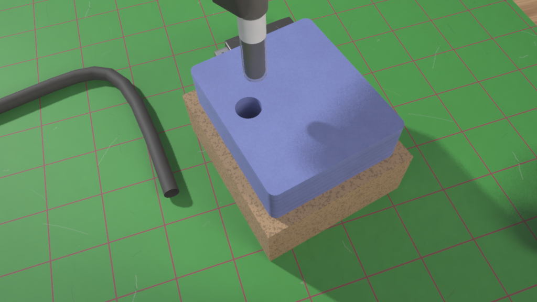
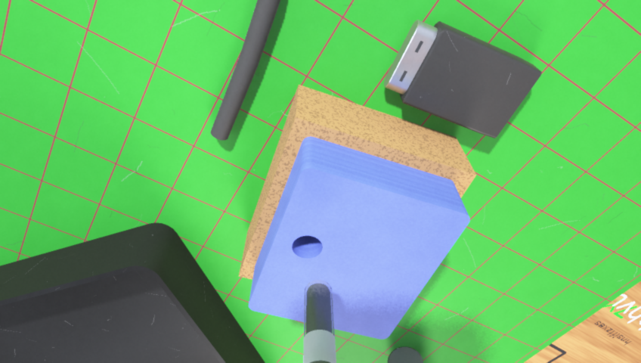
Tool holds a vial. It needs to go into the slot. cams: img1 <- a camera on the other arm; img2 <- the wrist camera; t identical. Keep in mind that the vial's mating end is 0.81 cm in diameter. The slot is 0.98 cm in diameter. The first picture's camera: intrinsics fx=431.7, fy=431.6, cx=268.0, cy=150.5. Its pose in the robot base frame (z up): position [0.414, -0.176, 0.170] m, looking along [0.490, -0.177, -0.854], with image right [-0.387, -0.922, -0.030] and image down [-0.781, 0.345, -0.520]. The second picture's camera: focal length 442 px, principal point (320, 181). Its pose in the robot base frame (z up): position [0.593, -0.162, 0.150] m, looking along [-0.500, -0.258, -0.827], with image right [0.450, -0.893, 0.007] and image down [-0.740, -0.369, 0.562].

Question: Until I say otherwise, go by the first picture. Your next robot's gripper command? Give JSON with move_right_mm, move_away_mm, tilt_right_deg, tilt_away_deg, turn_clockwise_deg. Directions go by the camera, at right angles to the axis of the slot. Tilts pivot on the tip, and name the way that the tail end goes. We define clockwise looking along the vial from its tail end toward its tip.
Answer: {"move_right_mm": -3.5, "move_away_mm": -1.4, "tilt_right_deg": -1, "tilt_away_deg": 0, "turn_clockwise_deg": 0}
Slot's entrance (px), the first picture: (248, 107)
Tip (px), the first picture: (255, 73)
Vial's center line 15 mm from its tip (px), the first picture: (253, 40)
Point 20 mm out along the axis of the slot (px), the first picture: (244, 69)
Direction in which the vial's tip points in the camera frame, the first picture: [0.02, 0.53, 0.85]
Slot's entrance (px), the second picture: (307, 247)
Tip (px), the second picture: (318, 288)
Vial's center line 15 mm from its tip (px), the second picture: (319, 332)
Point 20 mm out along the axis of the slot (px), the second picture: (306, 295)
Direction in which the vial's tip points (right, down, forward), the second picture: [-0.02, -0.56, 0.83]
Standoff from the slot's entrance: 16 mm
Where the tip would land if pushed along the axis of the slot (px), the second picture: (318, 250)
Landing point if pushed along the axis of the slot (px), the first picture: (257, 103)
